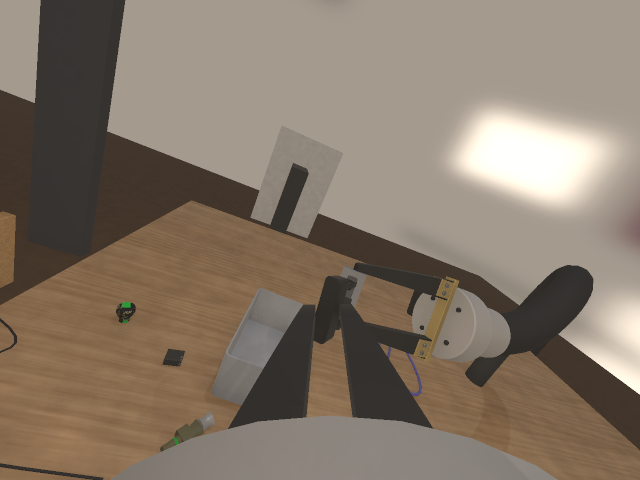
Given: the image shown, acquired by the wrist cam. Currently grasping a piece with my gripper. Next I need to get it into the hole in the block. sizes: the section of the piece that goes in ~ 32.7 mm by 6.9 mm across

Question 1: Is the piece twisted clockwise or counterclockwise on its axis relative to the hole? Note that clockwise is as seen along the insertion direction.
counterclockwise
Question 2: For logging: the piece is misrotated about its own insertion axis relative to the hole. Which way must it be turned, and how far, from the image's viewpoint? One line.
clockwise 4 degrees
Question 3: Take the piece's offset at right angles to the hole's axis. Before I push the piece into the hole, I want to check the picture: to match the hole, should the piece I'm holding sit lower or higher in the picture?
lower
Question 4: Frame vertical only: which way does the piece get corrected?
Toward the bottom
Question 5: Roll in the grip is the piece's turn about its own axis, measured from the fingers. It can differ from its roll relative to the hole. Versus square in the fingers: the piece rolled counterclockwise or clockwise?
clockwise
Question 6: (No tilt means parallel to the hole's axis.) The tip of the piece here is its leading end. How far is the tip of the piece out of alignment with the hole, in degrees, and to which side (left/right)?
15 degrees, right
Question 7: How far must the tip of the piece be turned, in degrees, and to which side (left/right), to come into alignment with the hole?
15 degrees, left
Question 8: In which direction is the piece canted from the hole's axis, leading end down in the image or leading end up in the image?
down
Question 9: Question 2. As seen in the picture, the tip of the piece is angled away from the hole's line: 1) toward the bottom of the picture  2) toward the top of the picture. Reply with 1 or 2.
1
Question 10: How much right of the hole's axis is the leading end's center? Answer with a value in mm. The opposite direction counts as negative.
2.9
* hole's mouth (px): [345, 296]
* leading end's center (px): [346, 302]
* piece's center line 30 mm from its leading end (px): [328, 308]
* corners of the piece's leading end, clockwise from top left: [347, 279], [357, 282], [344, 325], [335, 321]
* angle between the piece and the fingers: 27°
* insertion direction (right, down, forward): [0.17, 0.05, 0.98]
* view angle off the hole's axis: 10°
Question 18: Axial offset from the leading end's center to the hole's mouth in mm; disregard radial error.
Hard to tell when looking along the axis: probably 28 to 51 mm. A look from the side would help.
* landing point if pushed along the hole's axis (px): [349, 293]
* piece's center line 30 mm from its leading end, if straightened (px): [342, 312]
